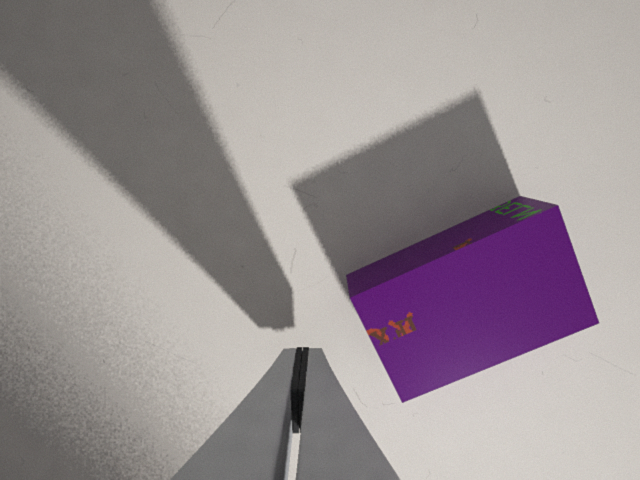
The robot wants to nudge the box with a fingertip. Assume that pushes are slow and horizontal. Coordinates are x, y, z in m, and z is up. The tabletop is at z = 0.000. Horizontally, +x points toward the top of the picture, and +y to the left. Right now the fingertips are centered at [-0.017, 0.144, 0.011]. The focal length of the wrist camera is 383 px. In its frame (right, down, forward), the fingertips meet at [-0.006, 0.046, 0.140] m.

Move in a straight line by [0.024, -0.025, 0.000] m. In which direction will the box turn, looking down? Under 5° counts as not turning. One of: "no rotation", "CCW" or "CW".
CW
